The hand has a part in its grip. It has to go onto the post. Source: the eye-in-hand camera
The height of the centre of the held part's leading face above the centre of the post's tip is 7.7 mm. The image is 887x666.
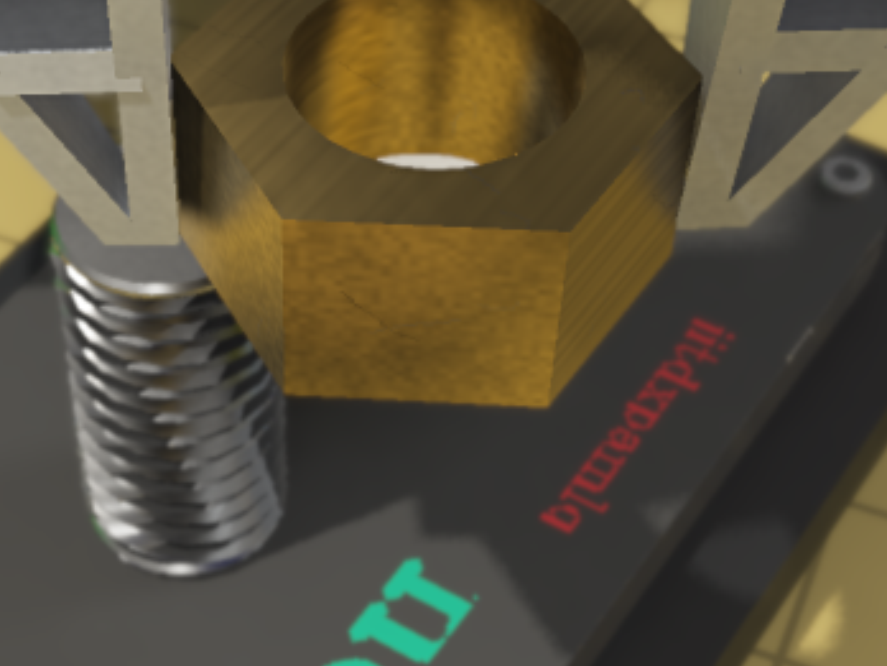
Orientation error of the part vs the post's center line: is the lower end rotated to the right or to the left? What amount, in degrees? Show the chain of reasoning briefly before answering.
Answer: Lower end at [423, 247]
10 mm back along its center line: [430, 117]
If it were straight, that would be at [430, 118]
The difference has a component of 0.6 px to the right
At about 17.68 px/mm, that's 0.6 / 17.68 = 0.0 mm
Its rear end leans asin(0.0 / 10) = 0° that way
Answer: 0°
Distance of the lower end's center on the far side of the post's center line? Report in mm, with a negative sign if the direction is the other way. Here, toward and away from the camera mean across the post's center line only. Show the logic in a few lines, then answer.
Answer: Lower end at [423, 247], post at [163, 208]
Gap along the axis ≈ 7.7 mm
Pushed straight on, it lands at [418, 336]
Its miss has a component of 133.0 px nearer to the camera
Scale that way ≈ 10.81 px/mm
Offset = 133.0 / 10.81 = 12.3 mm
Answer: -12.3
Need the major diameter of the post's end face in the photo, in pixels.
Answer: 215 px
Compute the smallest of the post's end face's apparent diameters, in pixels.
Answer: 147 px
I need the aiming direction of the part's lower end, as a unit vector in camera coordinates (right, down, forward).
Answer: [0.02, 0.63, 0.78]
